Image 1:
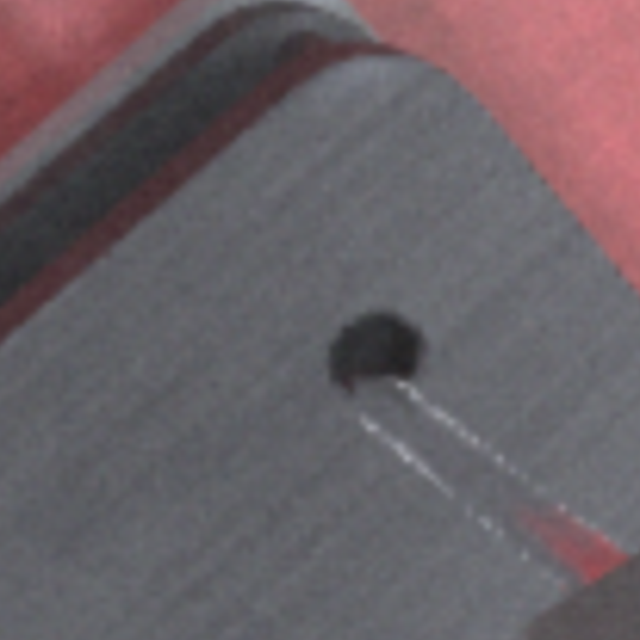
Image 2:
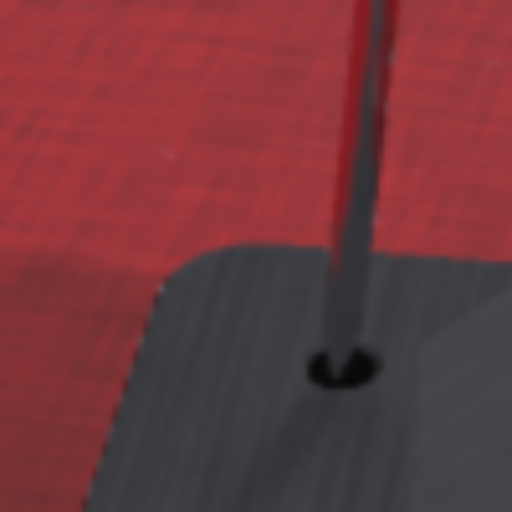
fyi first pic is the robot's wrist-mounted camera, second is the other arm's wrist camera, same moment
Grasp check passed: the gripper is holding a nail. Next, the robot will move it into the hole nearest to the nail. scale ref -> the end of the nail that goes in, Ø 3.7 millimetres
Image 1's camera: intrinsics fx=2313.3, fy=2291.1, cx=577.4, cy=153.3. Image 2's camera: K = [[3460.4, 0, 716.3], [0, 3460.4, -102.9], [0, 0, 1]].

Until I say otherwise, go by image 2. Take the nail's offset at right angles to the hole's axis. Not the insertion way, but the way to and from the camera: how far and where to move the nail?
2.1 mm farther from the camera

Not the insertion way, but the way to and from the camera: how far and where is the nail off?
2.1 mm too close to the camera

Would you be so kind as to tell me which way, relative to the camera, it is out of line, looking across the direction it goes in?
Toward the camera

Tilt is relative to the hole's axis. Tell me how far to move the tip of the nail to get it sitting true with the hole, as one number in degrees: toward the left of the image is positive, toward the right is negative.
-6°

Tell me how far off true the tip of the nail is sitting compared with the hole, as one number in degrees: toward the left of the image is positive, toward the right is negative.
6°

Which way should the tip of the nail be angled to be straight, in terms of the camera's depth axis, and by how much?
Away from the camera, 3°

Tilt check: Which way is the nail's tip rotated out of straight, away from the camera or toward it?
The tip is rotated 3° toward the camera.
